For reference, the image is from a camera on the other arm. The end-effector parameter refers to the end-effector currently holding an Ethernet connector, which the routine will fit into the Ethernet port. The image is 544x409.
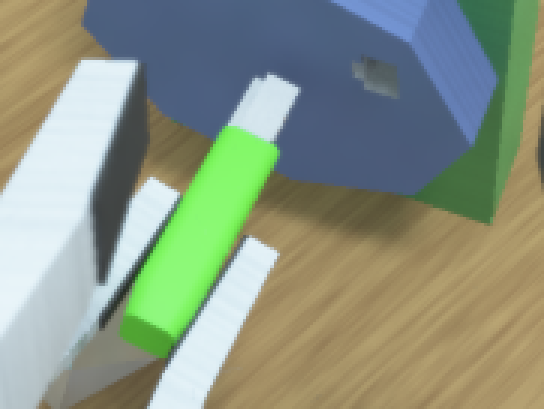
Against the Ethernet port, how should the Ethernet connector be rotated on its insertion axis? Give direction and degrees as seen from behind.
Anticlockwise 17°

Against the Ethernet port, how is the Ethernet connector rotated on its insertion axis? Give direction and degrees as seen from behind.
Clockwise 17°

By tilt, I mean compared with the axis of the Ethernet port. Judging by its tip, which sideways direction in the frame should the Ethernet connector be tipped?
Left

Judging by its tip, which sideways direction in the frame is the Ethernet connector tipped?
Right

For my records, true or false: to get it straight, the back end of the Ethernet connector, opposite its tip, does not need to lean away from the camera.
False

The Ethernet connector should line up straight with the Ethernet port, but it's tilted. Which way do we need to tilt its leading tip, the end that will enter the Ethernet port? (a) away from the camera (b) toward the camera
b

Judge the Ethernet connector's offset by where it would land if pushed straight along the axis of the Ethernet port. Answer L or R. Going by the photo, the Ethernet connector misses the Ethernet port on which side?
L

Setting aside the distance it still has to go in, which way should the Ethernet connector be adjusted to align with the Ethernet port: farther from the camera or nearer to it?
Nearer
